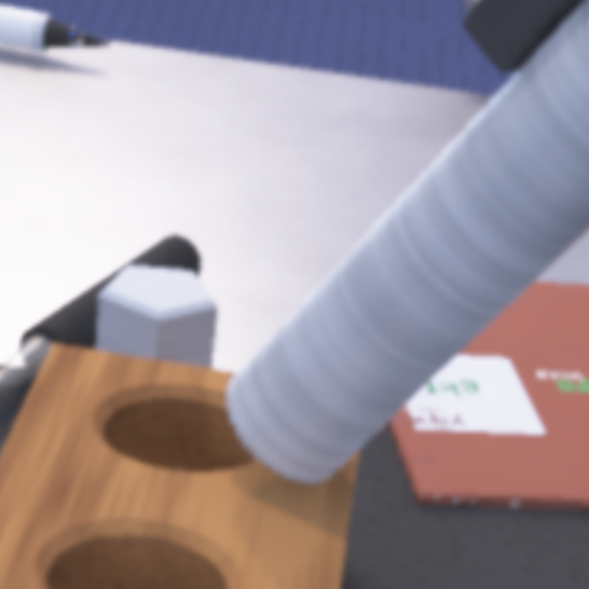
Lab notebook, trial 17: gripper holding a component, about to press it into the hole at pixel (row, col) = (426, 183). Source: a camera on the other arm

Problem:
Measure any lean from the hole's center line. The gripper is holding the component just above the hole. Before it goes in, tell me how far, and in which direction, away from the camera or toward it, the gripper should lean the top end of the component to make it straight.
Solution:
13 degrees, away from the camera
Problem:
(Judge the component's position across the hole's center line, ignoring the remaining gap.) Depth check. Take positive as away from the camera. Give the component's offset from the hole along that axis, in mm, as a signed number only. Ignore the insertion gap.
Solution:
-8.2
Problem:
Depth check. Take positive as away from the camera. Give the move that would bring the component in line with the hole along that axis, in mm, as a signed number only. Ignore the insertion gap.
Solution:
+8.2
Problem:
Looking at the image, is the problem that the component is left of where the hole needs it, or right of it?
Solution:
It's right of it.
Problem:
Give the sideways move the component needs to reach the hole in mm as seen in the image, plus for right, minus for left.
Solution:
-15.0 mm
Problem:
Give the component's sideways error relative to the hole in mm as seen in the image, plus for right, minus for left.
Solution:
+15.0 mm
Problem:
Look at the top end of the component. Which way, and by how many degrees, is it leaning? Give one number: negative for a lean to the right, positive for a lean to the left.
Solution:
-30°
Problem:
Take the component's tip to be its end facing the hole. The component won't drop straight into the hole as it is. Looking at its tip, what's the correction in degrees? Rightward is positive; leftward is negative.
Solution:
+30°
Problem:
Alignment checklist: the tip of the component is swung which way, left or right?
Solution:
left
